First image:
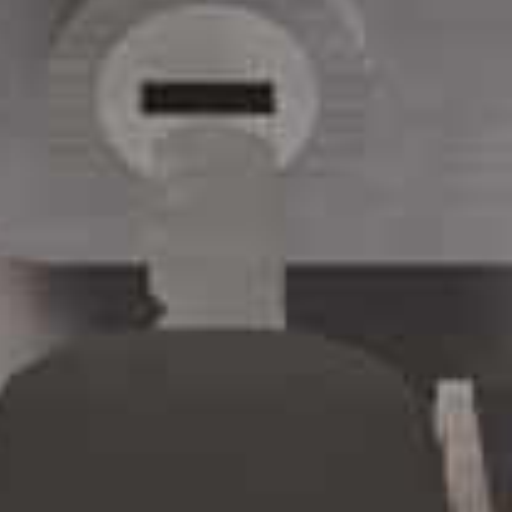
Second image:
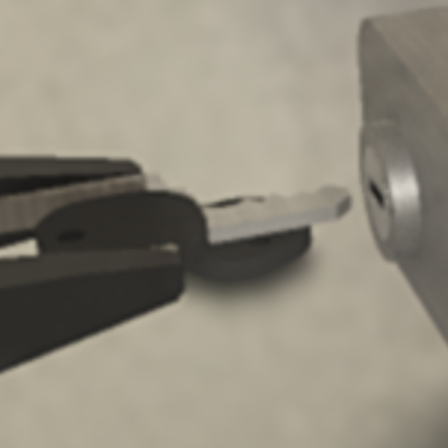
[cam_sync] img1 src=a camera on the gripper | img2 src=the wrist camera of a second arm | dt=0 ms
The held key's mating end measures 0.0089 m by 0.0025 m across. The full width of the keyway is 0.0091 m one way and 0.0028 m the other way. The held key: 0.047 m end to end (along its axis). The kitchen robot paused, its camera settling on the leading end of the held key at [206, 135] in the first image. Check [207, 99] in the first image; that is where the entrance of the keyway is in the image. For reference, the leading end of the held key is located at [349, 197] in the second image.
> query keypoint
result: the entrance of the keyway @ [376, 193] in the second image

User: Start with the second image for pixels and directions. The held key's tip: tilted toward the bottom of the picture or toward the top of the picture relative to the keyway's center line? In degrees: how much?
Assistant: 0°
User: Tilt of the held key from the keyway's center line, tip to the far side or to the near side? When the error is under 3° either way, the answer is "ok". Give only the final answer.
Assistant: ok
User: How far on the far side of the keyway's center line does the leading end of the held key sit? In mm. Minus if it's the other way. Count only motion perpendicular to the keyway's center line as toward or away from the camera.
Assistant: +0.1
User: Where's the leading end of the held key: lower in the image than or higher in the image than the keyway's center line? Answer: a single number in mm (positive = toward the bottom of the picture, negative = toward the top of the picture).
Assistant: 0.0
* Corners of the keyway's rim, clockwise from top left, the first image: [139, 81], [275, 81], [275, 116], [140, 116]
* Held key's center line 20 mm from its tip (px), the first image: [206, 326]
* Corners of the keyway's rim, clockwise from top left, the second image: [368, 173], [383, 196], [384, 212], [369, 189]
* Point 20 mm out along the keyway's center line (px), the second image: [249, 215]
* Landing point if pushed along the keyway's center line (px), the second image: [376, 193]
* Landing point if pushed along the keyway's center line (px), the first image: [206, 99]
